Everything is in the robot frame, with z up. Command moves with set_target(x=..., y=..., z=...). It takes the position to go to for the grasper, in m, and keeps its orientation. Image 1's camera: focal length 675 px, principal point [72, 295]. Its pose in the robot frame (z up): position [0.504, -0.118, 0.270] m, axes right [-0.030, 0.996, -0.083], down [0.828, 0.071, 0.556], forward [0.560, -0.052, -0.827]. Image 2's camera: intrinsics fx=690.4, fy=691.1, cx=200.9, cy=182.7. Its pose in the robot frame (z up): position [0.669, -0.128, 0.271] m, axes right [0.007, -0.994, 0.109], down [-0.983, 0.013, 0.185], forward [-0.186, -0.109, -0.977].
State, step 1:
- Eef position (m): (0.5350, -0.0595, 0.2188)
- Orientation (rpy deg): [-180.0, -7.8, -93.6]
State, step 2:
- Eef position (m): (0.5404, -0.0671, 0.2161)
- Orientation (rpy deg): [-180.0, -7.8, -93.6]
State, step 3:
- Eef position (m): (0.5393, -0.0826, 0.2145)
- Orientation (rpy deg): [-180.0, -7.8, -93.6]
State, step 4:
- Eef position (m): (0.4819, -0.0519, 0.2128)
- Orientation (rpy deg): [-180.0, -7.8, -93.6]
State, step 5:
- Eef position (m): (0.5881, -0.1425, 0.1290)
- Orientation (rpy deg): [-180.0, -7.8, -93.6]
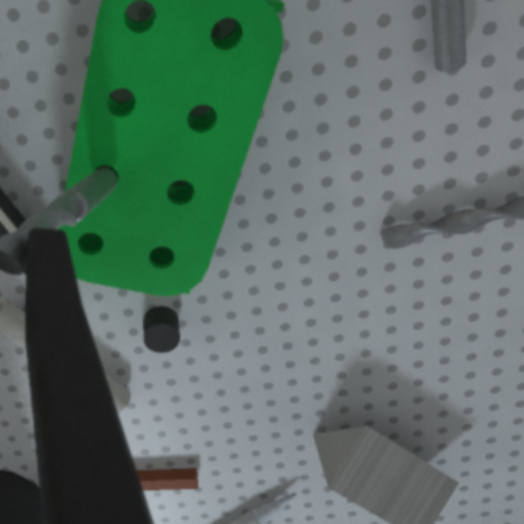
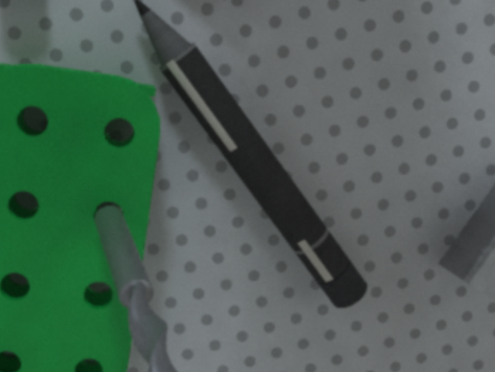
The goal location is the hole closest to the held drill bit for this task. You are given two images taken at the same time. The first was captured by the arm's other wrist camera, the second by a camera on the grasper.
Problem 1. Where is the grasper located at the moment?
(0.5881, -0.1425, 0.1290)
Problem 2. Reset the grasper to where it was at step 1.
set_target(x=0.5350, y=-0.0595, z=0.2188)
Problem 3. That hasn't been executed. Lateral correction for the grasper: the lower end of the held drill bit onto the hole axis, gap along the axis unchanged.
set_target(x=0.5881, y=-0.1425, z=0.1290)
